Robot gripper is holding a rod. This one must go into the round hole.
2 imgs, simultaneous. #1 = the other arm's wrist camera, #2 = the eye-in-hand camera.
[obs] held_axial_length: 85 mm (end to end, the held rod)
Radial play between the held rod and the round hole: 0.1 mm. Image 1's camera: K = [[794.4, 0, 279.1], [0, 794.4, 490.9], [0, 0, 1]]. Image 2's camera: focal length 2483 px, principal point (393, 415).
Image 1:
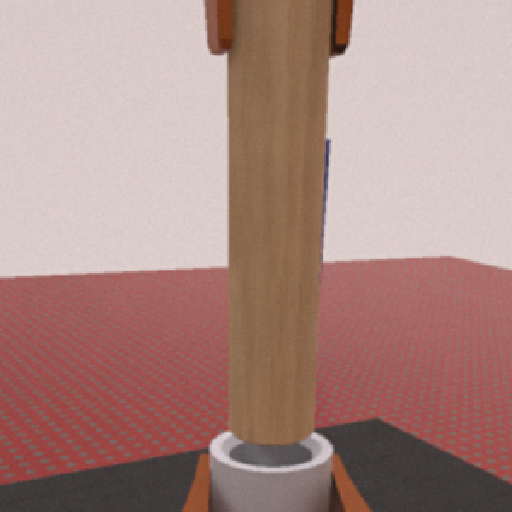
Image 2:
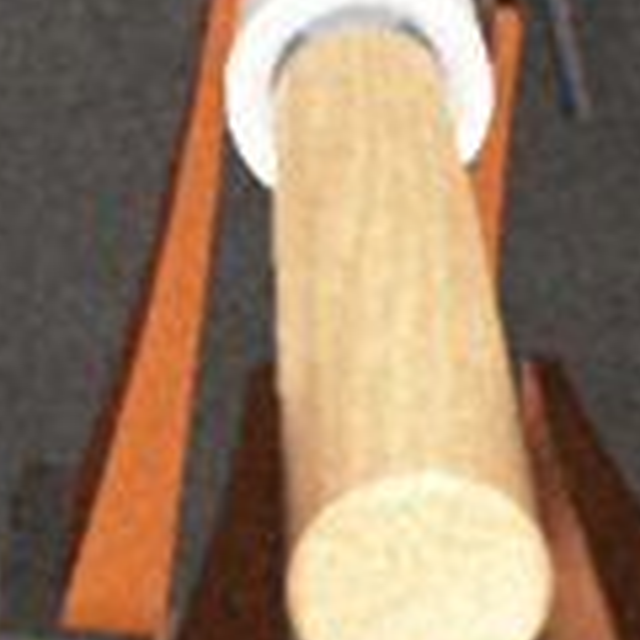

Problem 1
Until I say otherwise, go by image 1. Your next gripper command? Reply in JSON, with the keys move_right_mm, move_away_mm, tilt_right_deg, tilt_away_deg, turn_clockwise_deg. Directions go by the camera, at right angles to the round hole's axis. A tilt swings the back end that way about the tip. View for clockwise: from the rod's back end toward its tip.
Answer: {"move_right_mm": 0.0, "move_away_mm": 0.1, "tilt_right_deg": 0, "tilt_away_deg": 0, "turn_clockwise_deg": 0}
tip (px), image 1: (271, 432)
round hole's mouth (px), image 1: (271, 447)
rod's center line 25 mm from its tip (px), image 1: (273, 306)
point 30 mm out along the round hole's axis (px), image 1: (274, 297)
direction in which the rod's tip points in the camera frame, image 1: [-0.02, 0.90, 0.43]
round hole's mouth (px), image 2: (359, 96)
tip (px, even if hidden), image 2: (360, 110)
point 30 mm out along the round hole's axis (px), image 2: (375, 224)
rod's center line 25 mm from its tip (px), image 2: (374, 217)
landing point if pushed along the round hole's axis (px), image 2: (359, 97)
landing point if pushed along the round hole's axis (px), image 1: (271, 447)
